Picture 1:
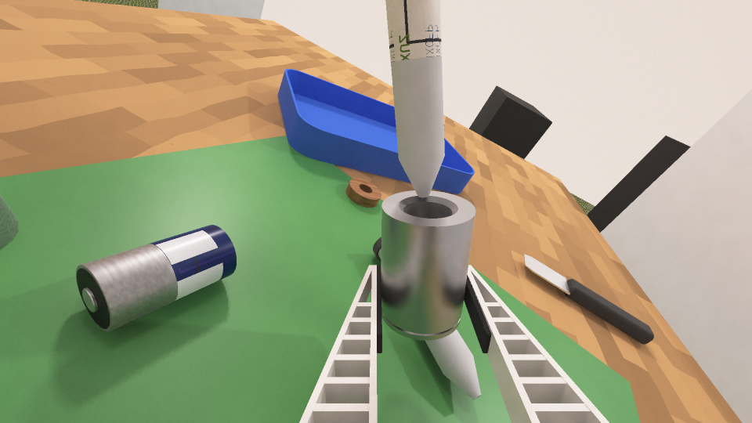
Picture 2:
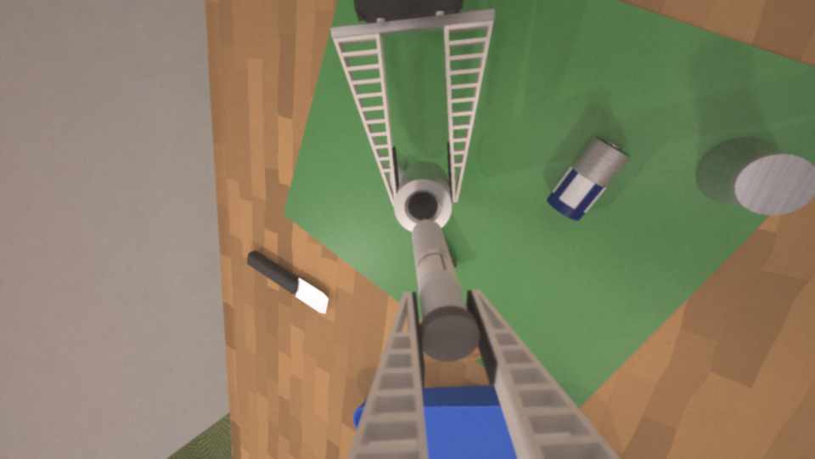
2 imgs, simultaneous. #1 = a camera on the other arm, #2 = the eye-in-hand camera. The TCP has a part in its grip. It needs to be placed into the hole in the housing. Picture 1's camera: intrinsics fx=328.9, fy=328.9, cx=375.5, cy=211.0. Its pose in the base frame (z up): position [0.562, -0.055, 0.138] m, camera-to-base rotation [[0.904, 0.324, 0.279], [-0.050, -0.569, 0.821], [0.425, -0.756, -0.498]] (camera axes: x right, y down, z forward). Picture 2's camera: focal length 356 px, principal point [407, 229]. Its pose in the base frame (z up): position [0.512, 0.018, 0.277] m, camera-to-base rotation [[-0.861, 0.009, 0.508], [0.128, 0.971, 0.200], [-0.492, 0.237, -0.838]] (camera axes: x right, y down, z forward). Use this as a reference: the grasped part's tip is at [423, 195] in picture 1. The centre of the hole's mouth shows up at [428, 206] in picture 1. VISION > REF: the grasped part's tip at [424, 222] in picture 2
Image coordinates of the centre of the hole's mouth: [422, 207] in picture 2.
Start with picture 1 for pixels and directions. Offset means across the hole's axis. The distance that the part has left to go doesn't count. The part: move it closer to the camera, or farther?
Closer

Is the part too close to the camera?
No.

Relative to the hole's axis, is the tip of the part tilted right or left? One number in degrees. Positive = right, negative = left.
7

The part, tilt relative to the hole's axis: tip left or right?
right

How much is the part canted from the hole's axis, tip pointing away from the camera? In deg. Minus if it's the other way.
-1
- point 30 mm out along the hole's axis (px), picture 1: [433, 127]
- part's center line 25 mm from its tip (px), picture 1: [420, 134]
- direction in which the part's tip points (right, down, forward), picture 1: [0.10, 0.93, 0.36]
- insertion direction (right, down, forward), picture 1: [0.00, 0.92, 0.40]
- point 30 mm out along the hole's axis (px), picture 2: [421, 226]
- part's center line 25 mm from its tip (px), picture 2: [428, 240]
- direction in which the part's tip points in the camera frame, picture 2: [-0.05, -0.42, 0.90]
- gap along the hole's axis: 0 mm
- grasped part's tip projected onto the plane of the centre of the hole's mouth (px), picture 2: [424, 222]
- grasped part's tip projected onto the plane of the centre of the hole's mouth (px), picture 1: [423, 196]
